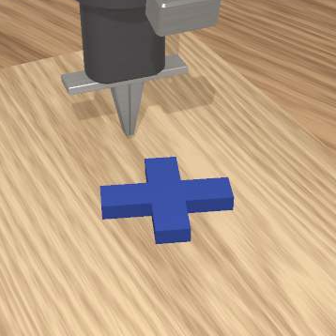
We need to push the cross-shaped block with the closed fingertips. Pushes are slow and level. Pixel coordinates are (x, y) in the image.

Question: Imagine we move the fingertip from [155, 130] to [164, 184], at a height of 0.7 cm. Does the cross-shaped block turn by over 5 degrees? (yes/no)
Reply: no
